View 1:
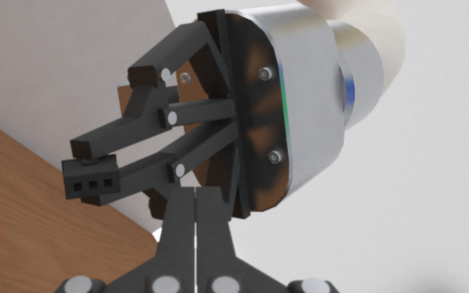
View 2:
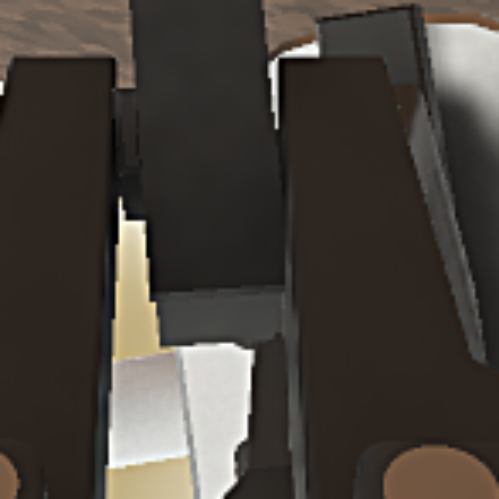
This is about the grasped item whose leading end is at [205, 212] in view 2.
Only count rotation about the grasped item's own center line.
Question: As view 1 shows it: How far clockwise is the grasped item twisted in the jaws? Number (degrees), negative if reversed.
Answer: 4
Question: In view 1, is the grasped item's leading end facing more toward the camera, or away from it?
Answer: Toward
